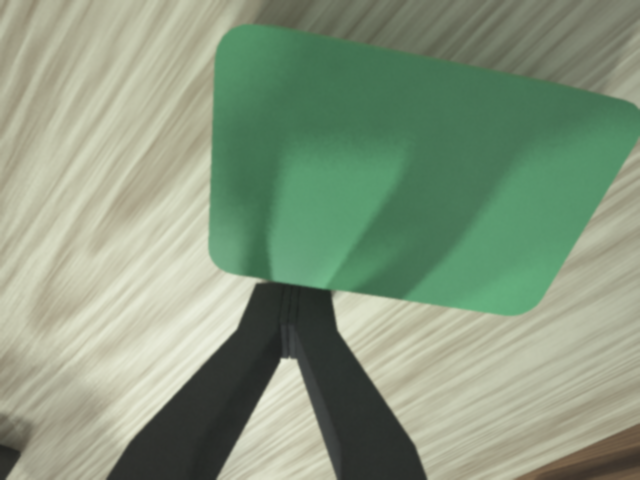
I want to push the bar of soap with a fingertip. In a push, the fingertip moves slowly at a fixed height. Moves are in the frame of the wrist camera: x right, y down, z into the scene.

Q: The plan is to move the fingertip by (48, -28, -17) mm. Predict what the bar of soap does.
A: It slides, and turns counterclockwise by about 15° (seen from above).
